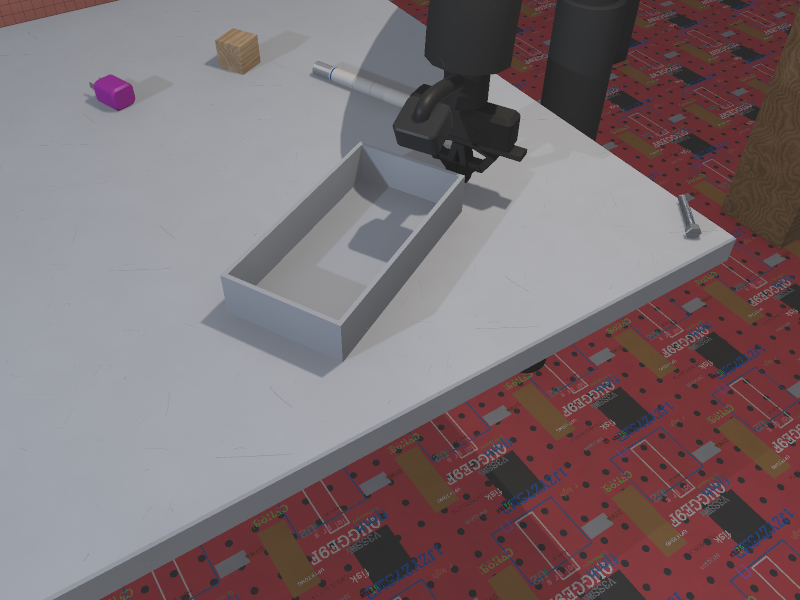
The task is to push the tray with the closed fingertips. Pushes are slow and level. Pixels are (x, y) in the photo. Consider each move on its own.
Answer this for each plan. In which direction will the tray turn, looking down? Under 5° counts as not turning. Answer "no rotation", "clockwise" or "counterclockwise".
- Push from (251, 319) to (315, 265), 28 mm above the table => no rotation
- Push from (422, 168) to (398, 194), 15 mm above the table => no rotation
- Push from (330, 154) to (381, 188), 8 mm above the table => clockwise
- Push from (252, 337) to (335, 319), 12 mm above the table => counterclockwise
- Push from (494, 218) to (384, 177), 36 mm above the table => counterclockwise
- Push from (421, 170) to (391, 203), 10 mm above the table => no rotation
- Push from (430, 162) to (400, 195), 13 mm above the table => no rotation
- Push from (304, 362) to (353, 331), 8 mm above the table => counterclockwise
